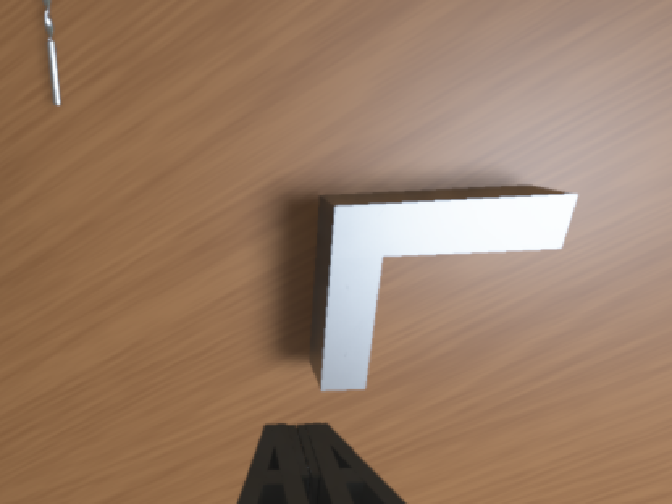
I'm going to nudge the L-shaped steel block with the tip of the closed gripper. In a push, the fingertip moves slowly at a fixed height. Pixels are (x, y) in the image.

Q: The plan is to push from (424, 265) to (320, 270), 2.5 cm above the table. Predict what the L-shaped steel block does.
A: It slides along with almost no turn.

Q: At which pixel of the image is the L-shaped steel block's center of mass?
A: (393, 261)
